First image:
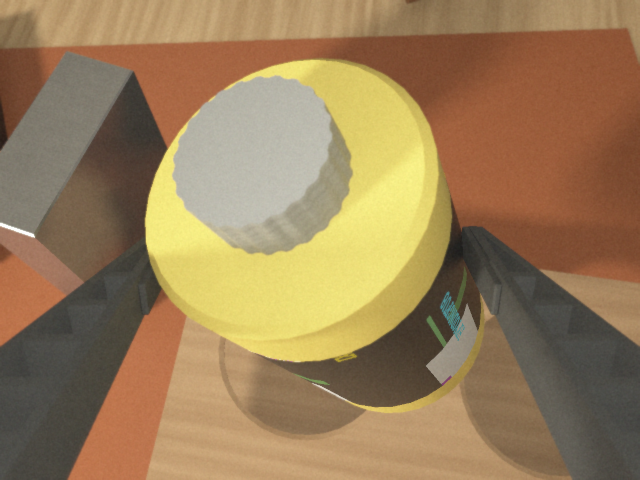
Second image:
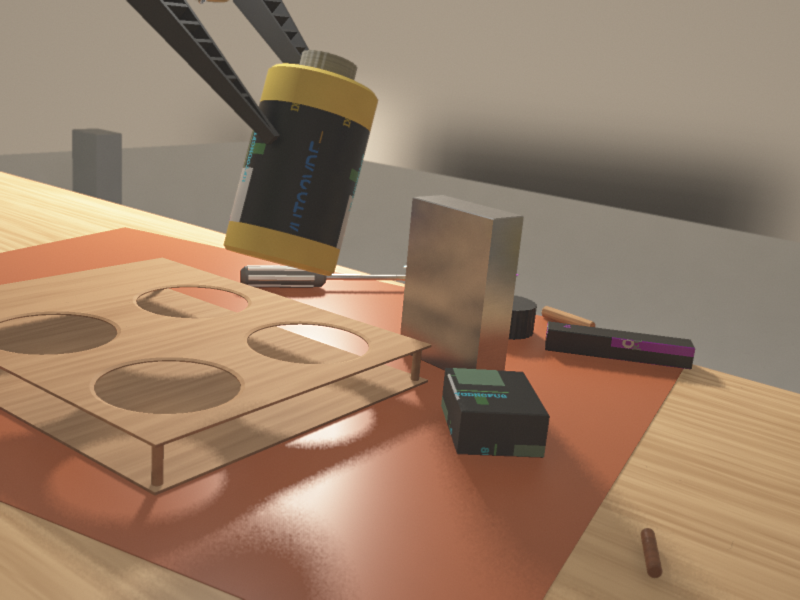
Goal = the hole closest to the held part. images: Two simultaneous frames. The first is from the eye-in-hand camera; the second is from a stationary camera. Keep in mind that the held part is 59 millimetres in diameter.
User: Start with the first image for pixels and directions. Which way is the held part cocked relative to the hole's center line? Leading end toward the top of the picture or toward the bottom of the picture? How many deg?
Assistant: down, 1°
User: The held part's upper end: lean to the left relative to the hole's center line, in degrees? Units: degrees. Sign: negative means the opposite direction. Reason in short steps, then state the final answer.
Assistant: Leading end at (391, 320)
50 mm back along its center line: (348, 267)
If it were straight, that would be at (414, 265)
The difference has a component of 64.9 px to the left
At about 3.98 px/mm, that's 64.9 / 3.98 = 16.3 mm
Its upper end leans asin(16.3 / 50) = 19° that way, so its leading end points to the right
=> +19
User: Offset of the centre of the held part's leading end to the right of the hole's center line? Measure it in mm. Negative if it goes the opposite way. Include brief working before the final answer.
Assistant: Leading end at (391, 320), hole at (307, 347)
Gap along the axis ≈ 49.6 mm
Pushed straight in, it lands at (378, 354)
Its miss has a component of 70.7 px to the right
Scale that way ≈ 2.47 px/mm
Offset = 70.7 / 2.47 = 28.6 mm
=> +28.6
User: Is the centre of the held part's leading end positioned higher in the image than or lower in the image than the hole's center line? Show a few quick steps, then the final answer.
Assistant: Leading end at (391, 320), hole at (307, 347)
Gap along the axis ≈ 49.6 mm
Pushed straight in, it lands at (378, 354)
Its miss has a component of 6.9 px toward the bottom of the picture
Scale that way ≈ 2.45 px/mm
Offset = 6.9 / 2.45 = 2.8 mm
=> lower
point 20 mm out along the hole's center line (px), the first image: (306, 334)
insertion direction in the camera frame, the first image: [0.00, 0.40, 0.92]
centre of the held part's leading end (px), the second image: (278, 263)
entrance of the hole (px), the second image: (308, 341)
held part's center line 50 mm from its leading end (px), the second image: (302, 169)
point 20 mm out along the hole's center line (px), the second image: (310, 307)
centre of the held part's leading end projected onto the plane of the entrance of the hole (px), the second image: (273, 353)
